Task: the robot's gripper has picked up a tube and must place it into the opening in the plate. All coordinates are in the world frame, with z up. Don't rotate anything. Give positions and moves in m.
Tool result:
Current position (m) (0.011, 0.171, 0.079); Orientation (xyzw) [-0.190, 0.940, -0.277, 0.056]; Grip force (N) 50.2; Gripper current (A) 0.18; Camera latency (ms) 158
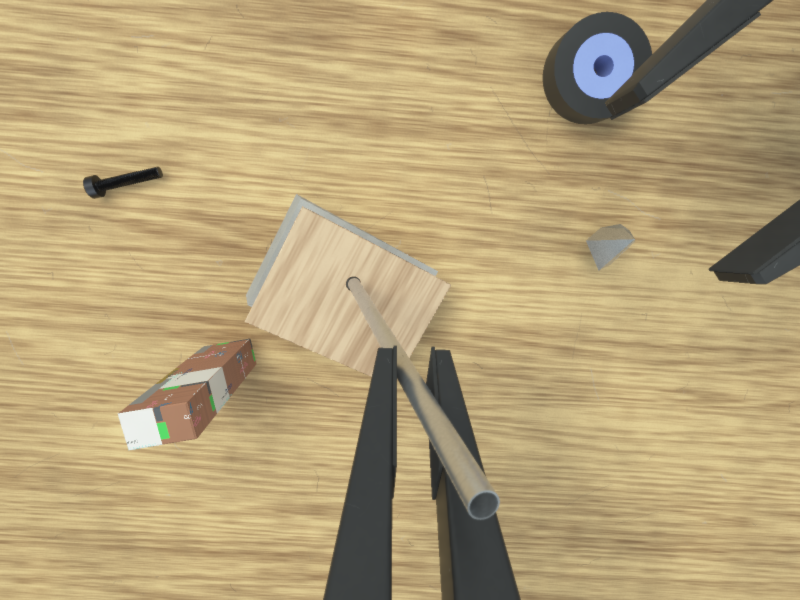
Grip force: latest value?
50.2 N
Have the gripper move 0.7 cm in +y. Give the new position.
(0.011, 0.178, 0.079)
